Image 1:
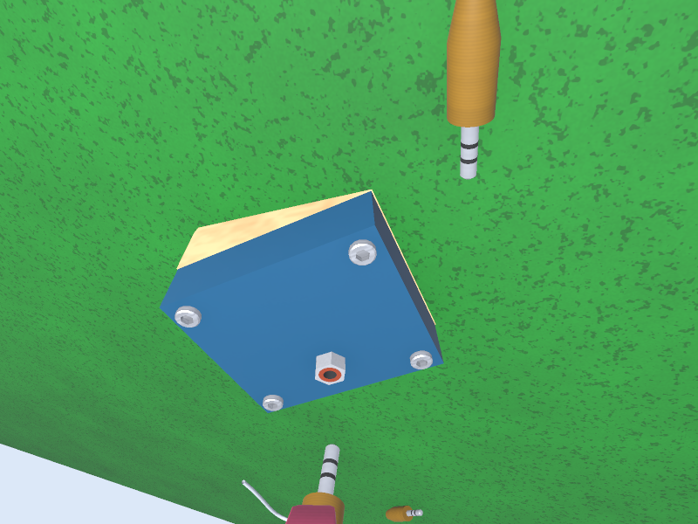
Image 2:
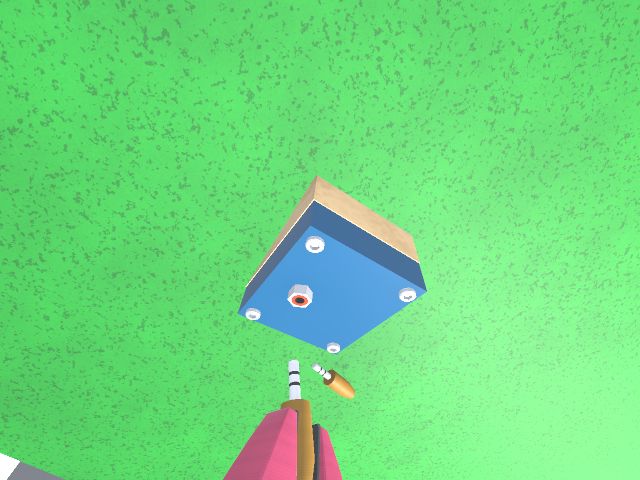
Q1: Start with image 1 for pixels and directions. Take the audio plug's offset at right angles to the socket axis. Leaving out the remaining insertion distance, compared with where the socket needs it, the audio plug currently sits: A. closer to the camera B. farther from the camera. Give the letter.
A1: A

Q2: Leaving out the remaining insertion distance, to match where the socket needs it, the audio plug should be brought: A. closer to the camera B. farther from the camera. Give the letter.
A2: B

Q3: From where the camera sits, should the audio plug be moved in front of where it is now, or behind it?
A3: behind

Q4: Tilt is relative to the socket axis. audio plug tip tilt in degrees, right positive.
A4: 7.3

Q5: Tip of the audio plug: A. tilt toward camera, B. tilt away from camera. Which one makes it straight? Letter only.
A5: A

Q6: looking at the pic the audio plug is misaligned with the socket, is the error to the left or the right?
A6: to the right

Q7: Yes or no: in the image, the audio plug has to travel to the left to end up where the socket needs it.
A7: Yes

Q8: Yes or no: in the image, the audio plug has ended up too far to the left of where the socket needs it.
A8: No
